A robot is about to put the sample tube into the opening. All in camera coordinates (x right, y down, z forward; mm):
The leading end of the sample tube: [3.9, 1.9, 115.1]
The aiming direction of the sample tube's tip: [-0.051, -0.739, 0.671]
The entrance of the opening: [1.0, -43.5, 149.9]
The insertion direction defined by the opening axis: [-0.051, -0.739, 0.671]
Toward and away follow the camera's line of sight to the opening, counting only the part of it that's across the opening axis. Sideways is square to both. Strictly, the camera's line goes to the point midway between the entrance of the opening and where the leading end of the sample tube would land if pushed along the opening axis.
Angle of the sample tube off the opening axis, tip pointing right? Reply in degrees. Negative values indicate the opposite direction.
0
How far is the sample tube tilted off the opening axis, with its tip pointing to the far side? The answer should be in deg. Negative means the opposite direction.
0
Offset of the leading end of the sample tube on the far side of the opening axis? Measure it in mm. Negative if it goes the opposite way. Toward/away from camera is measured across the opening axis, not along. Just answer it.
5
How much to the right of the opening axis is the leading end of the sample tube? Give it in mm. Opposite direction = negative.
0
